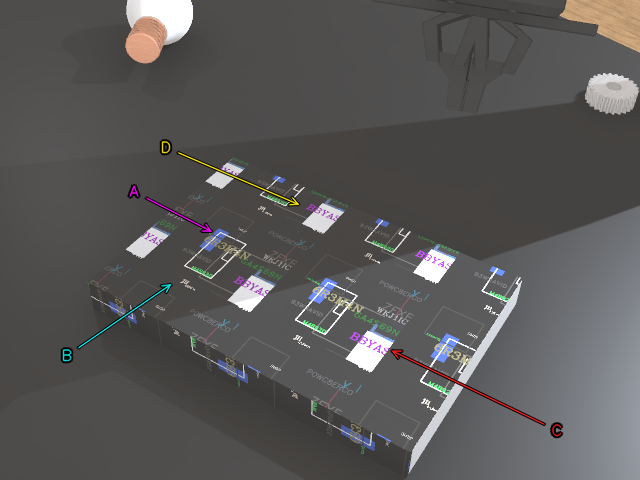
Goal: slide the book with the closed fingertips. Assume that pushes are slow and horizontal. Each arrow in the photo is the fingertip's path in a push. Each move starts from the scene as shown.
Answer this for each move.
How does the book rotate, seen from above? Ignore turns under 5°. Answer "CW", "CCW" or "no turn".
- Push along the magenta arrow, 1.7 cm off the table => no turn
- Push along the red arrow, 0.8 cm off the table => no turn
